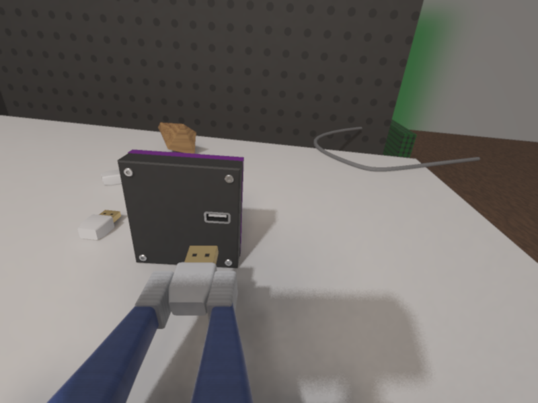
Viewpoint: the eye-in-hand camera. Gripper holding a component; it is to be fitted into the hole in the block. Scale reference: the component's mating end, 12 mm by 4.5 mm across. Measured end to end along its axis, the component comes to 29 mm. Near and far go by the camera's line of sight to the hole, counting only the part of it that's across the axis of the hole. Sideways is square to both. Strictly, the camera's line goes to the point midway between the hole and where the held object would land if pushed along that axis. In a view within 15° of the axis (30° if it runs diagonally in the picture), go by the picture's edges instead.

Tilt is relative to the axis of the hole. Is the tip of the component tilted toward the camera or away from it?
toward

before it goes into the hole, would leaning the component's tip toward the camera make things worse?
yes

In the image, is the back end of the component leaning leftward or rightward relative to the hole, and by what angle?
Rightward, 3°

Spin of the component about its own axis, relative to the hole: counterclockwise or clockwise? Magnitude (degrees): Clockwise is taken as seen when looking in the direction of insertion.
4 degrees counterclockwise

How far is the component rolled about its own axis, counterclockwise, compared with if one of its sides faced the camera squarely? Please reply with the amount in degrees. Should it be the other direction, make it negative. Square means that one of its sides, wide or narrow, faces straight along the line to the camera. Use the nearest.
+18

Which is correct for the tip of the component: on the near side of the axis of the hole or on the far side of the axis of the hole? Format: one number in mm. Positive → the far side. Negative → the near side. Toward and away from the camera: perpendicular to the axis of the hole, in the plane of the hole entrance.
-3.7

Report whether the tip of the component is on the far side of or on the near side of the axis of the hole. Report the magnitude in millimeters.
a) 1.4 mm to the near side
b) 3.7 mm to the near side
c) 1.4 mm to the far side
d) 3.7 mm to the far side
b

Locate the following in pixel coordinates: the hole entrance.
[217, 217]

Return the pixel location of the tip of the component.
[204, 249]

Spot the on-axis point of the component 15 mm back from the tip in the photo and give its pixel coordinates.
[196, 276]

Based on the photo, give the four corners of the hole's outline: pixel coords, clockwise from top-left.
[206, 213], [228, 214], [228, 222], [206, 220]

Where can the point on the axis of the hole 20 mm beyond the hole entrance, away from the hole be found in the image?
[210, 238]

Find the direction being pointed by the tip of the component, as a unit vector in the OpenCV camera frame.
[0.01, -0.58, 0.82]

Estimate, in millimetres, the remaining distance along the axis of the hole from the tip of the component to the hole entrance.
34.1 mm

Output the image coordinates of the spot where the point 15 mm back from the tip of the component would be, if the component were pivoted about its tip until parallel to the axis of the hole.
[196, 272]

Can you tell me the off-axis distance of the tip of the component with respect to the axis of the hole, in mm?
3.9
